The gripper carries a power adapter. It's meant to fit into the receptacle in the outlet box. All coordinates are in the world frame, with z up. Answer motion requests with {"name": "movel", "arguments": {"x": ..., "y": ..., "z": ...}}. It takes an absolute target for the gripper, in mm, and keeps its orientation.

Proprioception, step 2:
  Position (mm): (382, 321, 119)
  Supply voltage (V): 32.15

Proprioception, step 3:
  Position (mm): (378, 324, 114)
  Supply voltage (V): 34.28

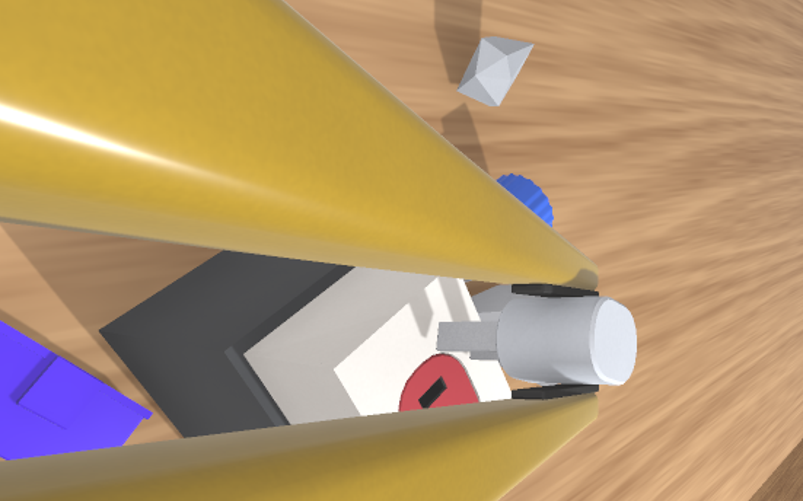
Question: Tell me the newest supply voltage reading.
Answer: 34.28 V

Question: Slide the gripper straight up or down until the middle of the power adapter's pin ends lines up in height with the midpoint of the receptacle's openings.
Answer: {"name": "movel", "arguments": {"x": 378, "y": 324, "z": 113}}

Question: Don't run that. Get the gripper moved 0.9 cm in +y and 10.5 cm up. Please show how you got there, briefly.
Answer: Now at (378, 324, 114)
Move by (0, 9, 105)
x: 378 + 0 = 378
y: 324 + 9 = 333
z: 114 + 105 = 219
=> {"name": "movel", "arguments": {"x": 378, "y": 333, "z": 219}}

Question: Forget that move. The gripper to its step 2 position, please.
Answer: {"name": "movel", "arguments": {"x": 382, "y": 321, "z": 119}}
